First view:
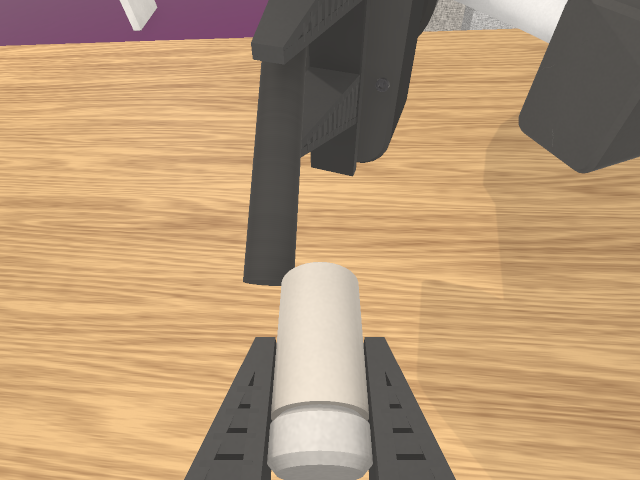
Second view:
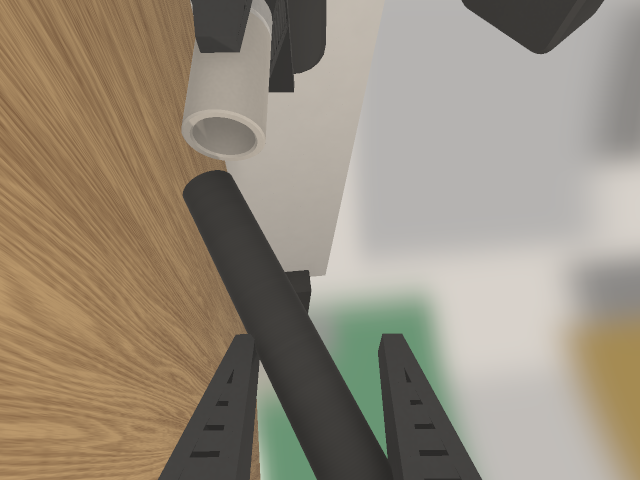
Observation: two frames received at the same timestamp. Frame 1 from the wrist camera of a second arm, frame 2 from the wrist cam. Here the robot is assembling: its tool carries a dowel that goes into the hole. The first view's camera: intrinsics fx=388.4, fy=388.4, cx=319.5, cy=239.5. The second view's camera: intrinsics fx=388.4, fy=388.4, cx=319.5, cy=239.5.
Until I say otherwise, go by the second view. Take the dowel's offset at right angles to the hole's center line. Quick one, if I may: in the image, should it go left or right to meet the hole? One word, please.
right
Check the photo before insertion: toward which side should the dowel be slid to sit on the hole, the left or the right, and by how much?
The right, 2.0 mm
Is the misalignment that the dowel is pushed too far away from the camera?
Yes
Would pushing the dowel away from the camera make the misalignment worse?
Yes
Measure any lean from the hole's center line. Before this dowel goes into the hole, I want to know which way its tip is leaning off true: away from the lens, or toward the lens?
Away from the lens
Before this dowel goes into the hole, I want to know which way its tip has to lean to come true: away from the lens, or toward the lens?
Toward the lens
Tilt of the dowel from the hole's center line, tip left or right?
Left
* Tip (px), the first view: [268, 283]
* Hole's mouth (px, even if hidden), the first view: [320, 284]
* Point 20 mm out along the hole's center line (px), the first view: [320, 219]
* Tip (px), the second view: [208, 188]
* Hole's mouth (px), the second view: [224, 139]
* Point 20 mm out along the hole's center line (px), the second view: [214, 228]
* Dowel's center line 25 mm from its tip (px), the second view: [255, 278]
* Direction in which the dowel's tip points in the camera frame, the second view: [-0.49, -0.79, 0.36]
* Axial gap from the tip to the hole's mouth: 4.6 mm
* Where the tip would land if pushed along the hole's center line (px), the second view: [210, 171]
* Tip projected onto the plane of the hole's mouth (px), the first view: [266, 299]
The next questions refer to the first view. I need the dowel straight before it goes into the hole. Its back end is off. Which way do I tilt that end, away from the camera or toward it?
Away from the camera.
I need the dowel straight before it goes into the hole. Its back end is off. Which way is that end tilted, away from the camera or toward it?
Toward the camera.
